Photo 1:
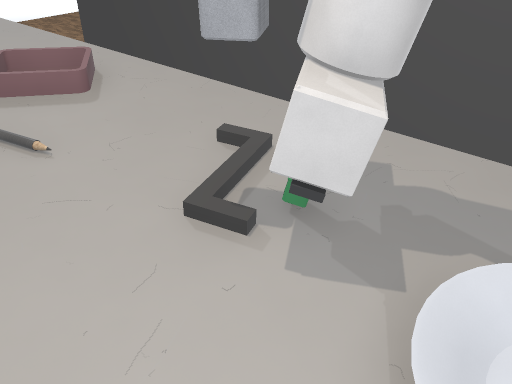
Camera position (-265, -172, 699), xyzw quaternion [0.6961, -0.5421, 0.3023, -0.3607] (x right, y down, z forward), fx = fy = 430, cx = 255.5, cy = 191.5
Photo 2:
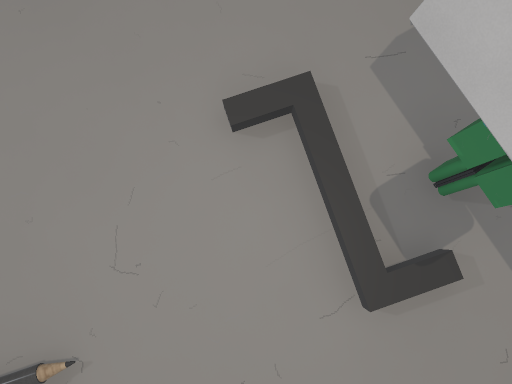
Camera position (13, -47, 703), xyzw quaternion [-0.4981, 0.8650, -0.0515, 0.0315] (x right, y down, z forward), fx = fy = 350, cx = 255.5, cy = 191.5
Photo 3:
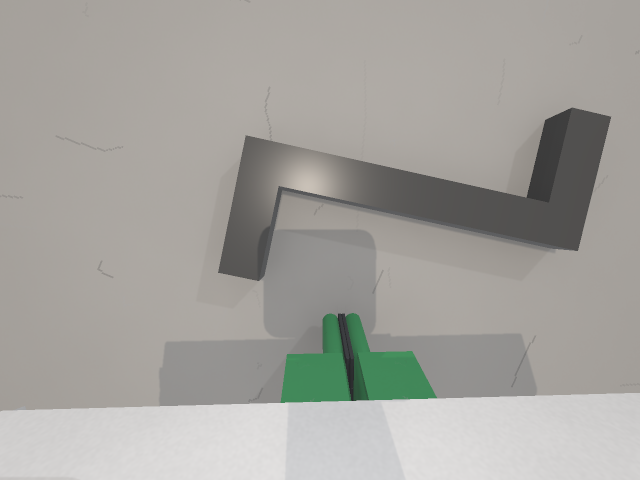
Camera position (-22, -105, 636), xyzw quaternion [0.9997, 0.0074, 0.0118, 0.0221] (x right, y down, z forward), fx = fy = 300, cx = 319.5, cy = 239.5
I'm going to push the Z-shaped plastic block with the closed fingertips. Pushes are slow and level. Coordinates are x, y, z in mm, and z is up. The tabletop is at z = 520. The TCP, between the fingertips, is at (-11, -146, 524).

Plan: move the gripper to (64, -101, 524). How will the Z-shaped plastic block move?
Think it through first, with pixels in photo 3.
The push goes from (341, 334) to (541, 218).
In photo 3, it goes mostly right.
The center of mass is at (409, 196).
The push's line passes below the center of mass.
Pushing right, below the center of mass, turns it counterclockwise.
Answer: It slides, and turns counterclockwise by about 10° (seen from above).
